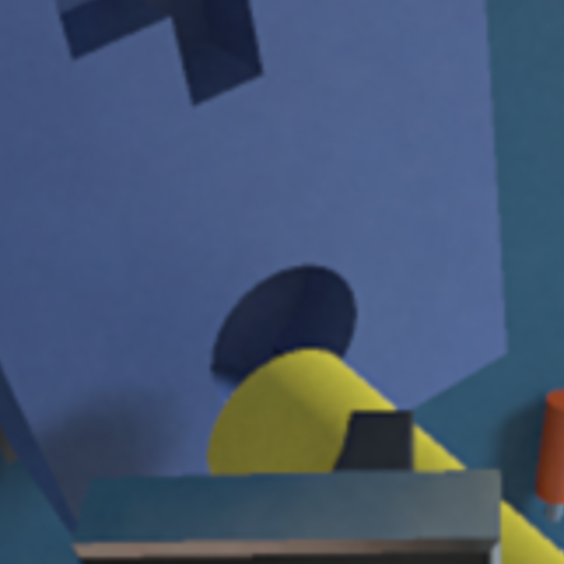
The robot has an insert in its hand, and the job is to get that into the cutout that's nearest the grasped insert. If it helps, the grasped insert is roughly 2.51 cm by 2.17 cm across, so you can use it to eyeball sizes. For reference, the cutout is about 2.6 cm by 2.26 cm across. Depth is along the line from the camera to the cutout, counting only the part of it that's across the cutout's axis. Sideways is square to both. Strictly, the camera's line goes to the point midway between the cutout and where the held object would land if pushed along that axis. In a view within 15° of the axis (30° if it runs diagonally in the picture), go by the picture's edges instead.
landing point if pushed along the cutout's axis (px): (231, 375)
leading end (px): (277, 422)
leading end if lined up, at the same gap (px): (333, 385)
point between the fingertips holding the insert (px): (392, 521)

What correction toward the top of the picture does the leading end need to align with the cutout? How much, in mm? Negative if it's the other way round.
+8.1

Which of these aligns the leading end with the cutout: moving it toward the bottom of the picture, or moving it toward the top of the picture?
up
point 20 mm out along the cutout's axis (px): (372, 421)

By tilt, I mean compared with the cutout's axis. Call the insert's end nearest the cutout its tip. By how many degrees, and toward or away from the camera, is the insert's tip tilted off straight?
3 degrees, toward the camera.
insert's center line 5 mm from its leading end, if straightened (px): (299, 444)

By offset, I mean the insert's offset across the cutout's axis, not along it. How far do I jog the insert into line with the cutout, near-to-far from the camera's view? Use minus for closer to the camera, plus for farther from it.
+2.8 mm

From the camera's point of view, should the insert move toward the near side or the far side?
Toward the far side.
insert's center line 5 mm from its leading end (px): (300, 444)
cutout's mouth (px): (286, 341)

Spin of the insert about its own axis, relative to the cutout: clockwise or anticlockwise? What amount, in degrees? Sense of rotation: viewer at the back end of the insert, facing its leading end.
6° clockwise

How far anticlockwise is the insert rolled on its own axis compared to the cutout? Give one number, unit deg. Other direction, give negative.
-6
